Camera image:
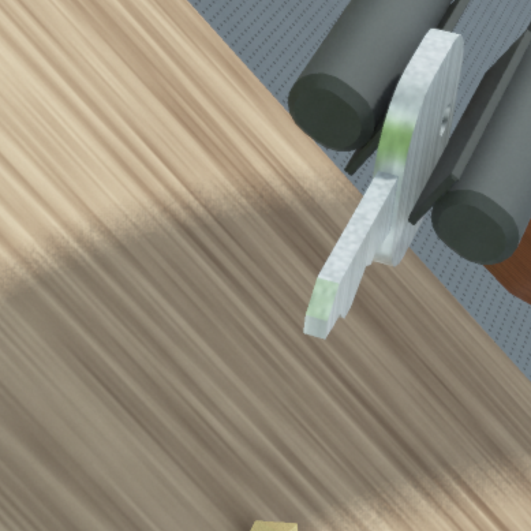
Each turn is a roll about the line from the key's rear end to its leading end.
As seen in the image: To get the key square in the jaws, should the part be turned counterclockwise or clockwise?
clockwise

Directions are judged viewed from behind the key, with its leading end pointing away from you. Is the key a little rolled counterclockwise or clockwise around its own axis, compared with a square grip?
clockwise

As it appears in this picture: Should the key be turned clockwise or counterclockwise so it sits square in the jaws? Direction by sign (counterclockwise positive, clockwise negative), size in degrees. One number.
-29

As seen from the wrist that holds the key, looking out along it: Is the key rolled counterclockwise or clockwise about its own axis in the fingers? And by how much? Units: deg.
29 degrees clockwise
